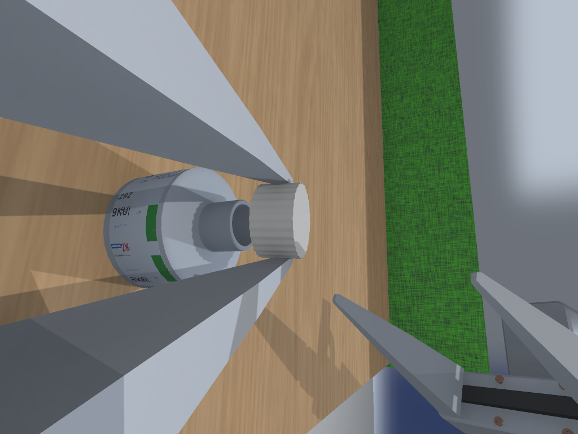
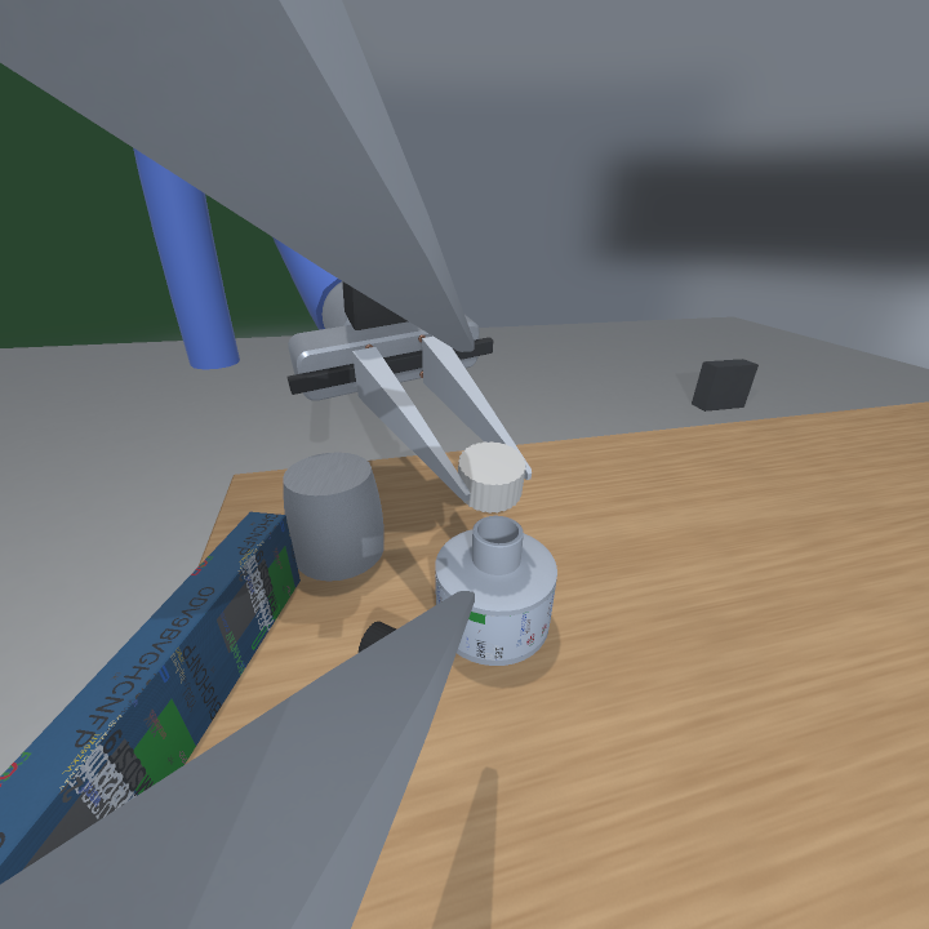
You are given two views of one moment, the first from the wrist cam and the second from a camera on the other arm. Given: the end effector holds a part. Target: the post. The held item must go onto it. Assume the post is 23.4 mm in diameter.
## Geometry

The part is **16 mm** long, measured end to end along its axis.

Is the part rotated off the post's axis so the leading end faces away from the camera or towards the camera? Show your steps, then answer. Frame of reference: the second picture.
If it were straight, the part would be seen about 57° from end-on
It's seen about 47° from end-on
Its rear end leans 57 - 47 = 10° towards the camera, so its leading end points away from the camera
So: away
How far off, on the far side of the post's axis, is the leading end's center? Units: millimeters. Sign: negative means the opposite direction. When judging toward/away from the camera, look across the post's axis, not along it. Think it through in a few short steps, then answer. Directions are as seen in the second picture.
The second picture: leading end at (489, 489), post at (498, 530)
The first picture: leading end at (262, 220), post at (244, 225)
Let g be the gap along the axis, d the offset away from the second picture's camera, and s the offset to the right in the second picture
s ≈ -4.9 mm
In the second picture it looks 18.2 mm out along the axis: 0.79 g + 0.61 d + 0.01 s = 18.2
In the first picture it looks 7.5 mm out along the axis: 0.84 g - 0.46 d + 0.31 s = 7.5
Solving: g = 15.9 mm, d = 9.4 mm
So: 9.4
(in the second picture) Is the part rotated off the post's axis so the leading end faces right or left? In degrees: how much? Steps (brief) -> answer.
Leading end at (489, 489)
10 mm back along its center line: (491, 473)
If it were straight, that would be at (490, 470)
The difference has a component of 0.8 px right
At about 2.23 px/mm, that's 0.8 / 2.23 = 0.4 mm
Its rear end leans asin(0.4 / 10) = 2° that way, so its leading end points left
So: left, 2°
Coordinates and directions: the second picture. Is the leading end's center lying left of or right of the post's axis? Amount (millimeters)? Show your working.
Leading end at (489, 489), post at (498, 530)
Gap along the axis ≈ 15.9 mm
Pushed straight on, it lands at (488, 517)
Its miss has a component of 10.5 px left
Scale that way ≈ 2.14 px/mm
Offset = 10.5 / 2.14 = 4.9 mm
So: left, 4.9 mm
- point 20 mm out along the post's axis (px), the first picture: (283, 222)
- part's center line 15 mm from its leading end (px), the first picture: (298, 220)
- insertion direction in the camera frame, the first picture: [-0.89, 0.08, 0.44]
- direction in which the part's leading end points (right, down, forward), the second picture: [-0.03, 0.76, 0.65]
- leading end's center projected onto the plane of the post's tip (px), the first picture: (230, 223)
